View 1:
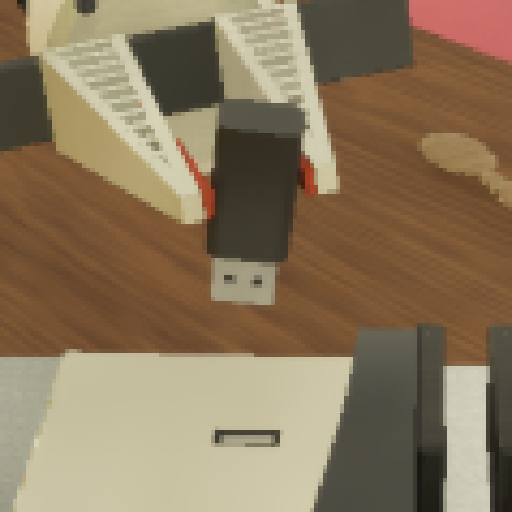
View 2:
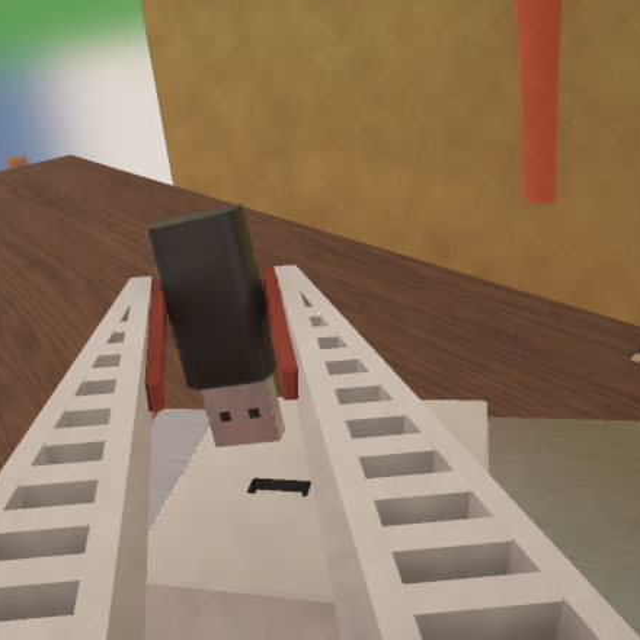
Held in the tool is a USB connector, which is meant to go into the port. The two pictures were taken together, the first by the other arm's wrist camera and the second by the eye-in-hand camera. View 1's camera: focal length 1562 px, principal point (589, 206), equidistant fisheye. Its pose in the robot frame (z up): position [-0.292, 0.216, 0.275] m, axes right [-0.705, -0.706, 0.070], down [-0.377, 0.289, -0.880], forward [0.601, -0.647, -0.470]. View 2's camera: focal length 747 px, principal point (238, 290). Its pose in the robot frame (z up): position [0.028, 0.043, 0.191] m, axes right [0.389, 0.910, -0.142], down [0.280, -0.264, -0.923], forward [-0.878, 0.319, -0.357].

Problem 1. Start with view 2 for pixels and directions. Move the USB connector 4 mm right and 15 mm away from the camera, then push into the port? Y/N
No. Tilt the USB connector's top 5° right and 9° towards the camera, pivoting on its leading end. Turn it 2° clockwise, as seen from its top. Then make that move, and guide it straight in.
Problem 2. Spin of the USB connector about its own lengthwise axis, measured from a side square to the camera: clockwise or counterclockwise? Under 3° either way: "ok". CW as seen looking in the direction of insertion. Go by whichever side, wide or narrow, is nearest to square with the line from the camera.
Clockwise
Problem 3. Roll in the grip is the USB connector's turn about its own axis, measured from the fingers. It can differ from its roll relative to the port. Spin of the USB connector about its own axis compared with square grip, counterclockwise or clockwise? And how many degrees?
Clockwise, 19°
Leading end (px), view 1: (241, 296)
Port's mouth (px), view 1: (246, 438)
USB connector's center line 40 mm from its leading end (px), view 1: (262, 118)
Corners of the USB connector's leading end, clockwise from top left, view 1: (211, 285), (273, 292), (272, 307), (209, 300)
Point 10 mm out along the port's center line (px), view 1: (244, 394)
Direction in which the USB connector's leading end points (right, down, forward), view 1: [-0.21, 0.81, 0.55]
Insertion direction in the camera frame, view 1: [-0.07, 0.88, 0.47]
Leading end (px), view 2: (250, 439)
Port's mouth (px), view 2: (279, 487)
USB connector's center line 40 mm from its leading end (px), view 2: (194, 218)
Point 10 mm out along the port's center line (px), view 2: (273, 445)
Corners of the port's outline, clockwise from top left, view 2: (252, 477), (312, 481), (307, 497), (246, 493)
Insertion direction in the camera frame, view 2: [0.14, 0.92, 0.36]
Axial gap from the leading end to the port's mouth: 22 mm
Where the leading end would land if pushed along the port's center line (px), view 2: (266, 538)
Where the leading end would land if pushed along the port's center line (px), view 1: (246, 390)
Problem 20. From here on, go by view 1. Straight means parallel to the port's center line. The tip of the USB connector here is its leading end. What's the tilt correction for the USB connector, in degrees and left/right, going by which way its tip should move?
7° right
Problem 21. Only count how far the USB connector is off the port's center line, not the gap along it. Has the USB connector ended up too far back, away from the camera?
Yes
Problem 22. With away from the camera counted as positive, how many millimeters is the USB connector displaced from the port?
16 mm
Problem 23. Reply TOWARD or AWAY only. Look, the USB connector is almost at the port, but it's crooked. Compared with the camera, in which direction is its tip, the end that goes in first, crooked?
AWAY
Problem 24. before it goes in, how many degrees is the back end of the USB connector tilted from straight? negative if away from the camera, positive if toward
+8°
